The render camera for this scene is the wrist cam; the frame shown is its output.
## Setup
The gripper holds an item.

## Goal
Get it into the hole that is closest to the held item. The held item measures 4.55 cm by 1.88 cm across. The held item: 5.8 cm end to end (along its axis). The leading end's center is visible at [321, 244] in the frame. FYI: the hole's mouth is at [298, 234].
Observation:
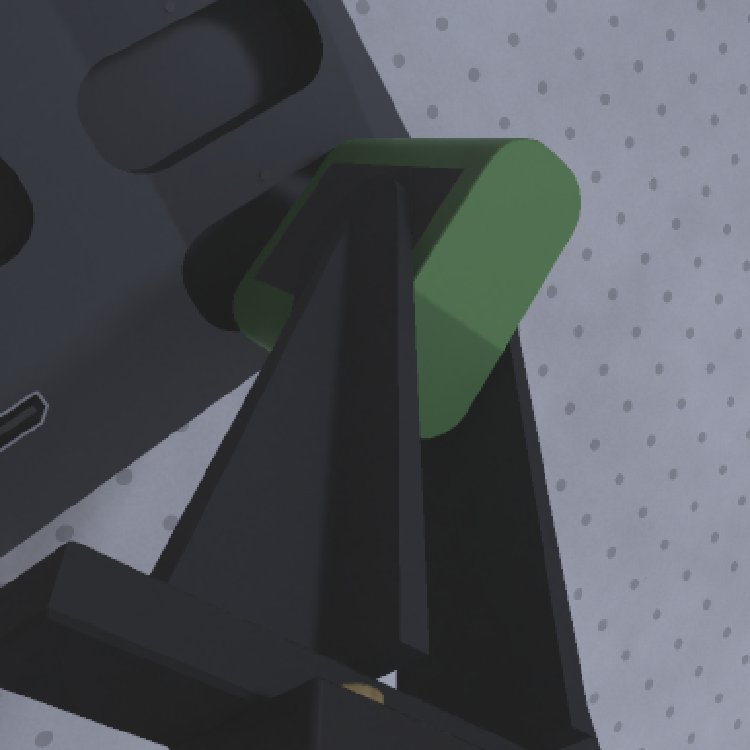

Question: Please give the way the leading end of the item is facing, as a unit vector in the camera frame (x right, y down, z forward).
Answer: [-0.49, -0.06, 0.87]
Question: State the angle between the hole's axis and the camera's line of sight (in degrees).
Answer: 22.3
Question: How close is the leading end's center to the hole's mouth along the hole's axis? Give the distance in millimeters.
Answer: 5.4 mm
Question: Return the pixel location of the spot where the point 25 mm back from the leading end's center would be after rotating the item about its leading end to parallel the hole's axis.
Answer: [377, 260]
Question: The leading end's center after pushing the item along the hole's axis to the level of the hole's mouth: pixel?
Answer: [310, 241]
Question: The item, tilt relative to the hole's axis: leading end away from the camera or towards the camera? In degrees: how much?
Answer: 0.7° away
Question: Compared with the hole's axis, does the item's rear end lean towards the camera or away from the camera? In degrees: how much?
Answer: 0.7° towards
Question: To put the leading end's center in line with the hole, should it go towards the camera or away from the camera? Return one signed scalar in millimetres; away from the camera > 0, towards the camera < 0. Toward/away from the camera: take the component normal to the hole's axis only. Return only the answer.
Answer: -2.9
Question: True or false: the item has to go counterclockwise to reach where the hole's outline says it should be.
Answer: False.
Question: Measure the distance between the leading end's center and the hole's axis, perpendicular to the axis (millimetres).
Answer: 2.9
